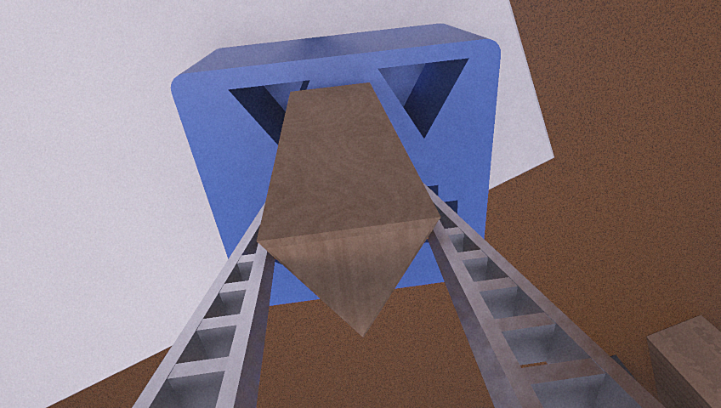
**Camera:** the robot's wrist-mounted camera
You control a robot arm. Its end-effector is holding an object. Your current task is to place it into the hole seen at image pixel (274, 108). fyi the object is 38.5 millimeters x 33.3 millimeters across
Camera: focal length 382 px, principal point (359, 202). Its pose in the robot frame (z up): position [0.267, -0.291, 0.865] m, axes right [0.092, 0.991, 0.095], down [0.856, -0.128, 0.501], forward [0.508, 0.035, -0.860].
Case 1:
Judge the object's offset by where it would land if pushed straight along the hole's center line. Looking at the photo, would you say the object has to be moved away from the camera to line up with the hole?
Yes
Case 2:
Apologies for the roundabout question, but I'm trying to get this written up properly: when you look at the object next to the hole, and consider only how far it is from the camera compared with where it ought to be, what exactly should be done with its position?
Move it farther from the camera
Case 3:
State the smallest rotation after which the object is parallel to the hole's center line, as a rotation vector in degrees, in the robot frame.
[0, 0, 0]
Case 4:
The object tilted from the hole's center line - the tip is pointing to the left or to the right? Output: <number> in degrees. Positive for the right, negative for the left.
-0.2
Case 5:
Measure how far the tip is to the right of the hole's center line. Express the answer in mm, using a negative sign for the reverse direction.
29.2
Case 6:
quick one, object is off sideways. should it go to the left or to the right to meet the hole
to the left
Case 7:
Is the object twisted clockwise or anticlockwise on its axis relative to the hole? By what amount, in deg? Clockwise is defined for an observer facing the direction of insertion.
0.0°
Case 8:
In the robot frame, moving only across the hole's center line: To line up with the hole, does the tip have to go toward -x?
yes
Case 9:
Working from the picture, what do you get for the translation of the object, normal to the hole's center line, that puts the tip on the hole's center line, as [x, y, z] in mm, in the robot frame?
[-1.8, -29.8, 0.0]
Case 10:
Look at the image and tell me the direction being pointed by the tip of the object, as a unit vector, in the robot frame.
[0.00, 0.00, -1.00]
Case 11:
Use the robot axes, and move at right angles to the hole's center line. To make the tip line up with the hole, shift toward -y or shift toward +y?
-y
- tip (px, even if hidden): (333, 108)
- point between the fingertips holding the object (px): (345, 197)
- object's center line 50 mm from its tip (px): (338, 146)
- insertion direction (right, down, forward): [-0.09, -0.50, 0.86]
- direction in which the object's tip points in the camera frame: [-0.10, -0.50, 0.86]
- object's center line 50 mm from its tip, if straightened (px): (337, 146)
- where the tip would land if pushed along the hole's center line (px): (332, 104)
